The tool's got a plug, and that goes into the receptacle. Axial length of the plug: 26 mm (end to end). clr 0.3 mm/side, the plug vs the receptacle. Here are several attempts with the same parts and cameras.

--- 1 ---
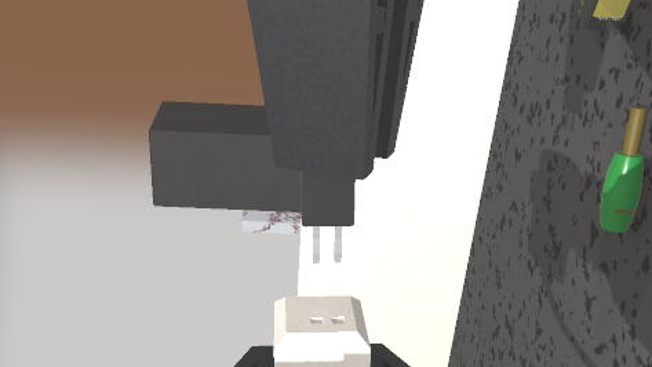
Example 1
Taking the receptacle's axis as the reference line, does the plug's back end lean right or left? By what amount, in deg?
right, 0.2°
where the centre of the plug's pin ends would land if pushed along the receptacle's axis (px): (326, 320)
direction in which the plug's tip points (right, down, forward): [0.01, 0.93, 0.37]

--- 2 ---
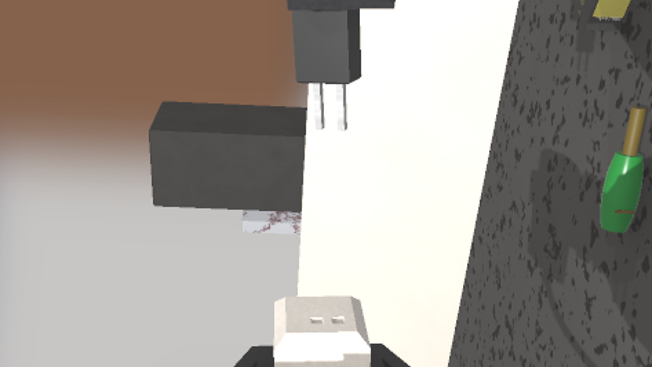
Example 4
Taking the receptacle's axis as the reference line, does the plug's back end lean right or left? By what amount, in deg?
left, 2.9°
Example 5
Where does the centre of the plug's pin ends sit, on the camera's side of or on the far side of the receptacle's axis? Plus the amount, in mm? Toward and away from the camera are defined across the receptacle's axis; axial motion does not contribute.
camera's side, 4.1 mm
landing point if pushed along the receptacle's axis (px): (329, 333)
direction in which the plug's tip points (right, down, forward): [0.06, 0.93, 0.36]

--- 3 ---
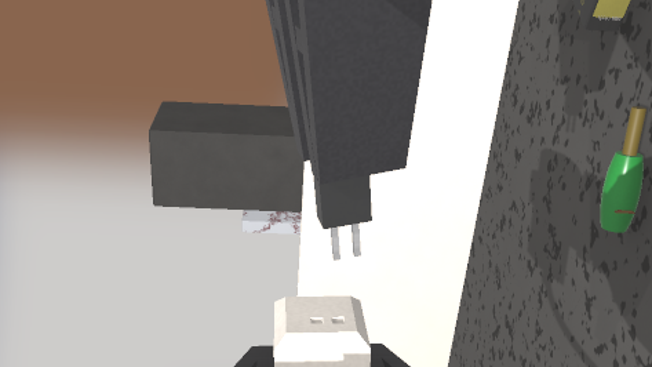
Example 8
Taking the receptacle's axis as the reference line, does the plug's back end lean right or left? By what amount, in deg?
left, 4.3°
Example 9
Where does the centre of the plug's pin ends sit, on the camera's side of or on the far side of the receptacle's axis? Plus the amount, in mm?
far side, 4.5 mm
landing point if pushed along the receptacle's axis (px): (346, 307)
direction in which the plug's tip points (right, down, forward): [0.09, 0.88, 0.47]

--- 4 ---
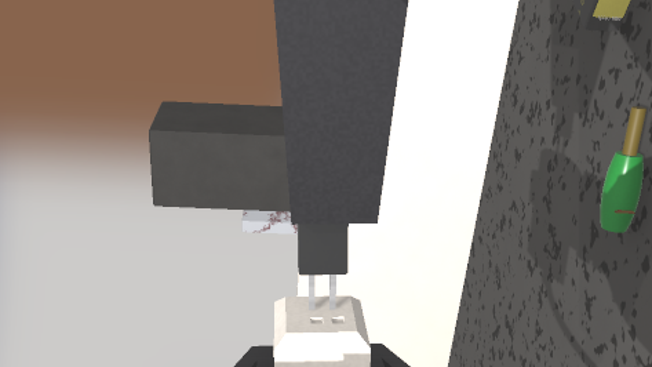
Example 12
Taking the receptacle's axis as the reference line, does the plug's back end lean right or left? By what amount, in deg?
0.0°
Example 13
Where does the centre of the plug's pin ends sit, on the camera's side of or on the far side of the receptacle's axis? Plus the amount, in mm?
far side, 3.7 mm
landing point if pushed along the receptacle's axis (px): (322, 309)
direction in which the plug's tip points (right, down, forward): [0.01, 0.95, 0.31]

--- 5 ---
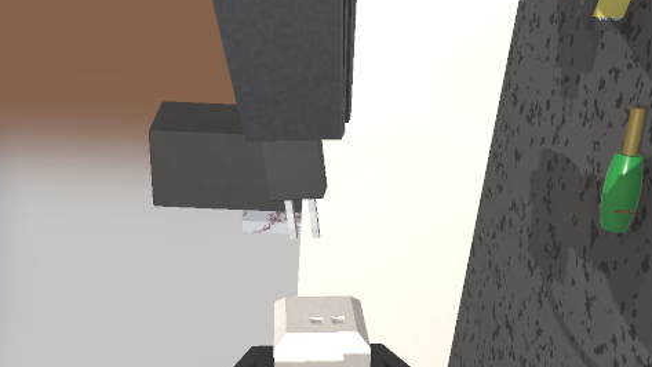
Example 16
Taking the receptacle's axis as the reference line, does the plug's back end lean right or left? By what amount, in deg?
left, 6.7°
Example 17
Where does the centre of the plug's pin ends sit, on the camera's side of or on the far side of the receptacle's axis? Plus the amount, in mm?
camera's side, 3.1 mm
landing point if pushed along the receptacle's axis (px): (305, 329)
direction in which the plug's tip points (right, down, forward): [0.13, 0.92, 0.37]

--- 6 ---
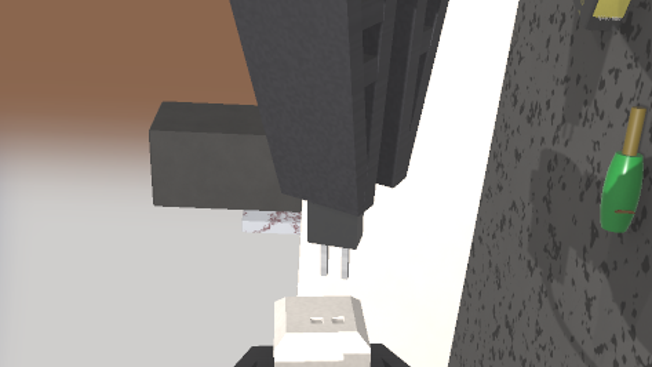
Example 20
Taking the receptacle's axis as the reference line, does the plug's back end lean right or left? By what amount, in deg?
right, 0.5°
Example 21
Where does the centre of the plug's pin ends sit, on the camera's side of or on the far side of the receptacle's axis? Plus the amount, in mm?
far side, 3.1 mm
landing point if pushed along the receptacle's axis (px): (334, 311)
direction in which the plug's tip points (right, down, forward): [0.01, 0.87, 0.50]

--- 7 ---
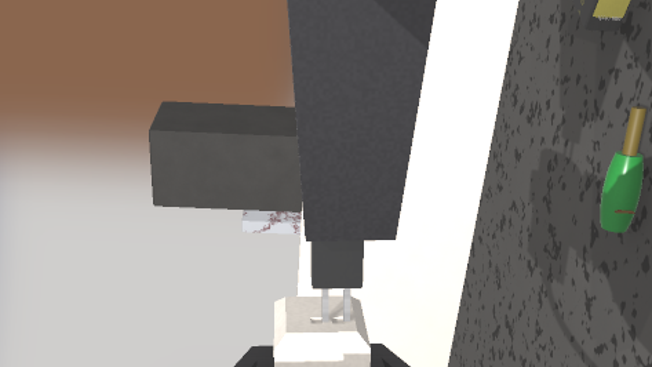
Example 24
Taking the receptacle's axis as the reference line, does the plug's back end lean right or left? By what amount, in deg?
right, 0.2°
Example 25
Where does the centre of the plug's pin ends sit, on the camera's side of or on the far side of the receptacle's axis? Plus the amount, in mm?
camera's side, 0.2 mm
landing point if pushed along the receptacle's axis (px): (335, 321)
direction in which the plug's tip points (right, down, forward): [0.01, 0.92, 0.39]

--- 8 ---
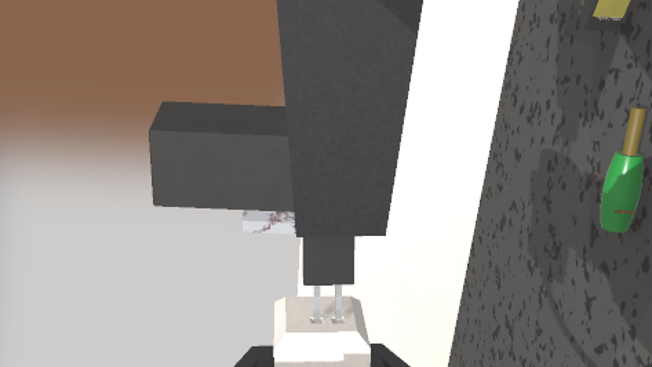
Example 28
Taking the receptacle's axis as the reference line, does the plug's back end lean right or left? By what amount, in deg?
0.0°
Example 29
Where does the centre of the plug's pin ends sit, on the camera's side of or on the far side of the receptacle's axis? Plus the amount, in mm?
0.0 mm
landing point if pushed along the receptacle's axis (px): (327, 320)
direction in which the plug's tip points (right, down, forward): [0.01, 0.93, 0.37]
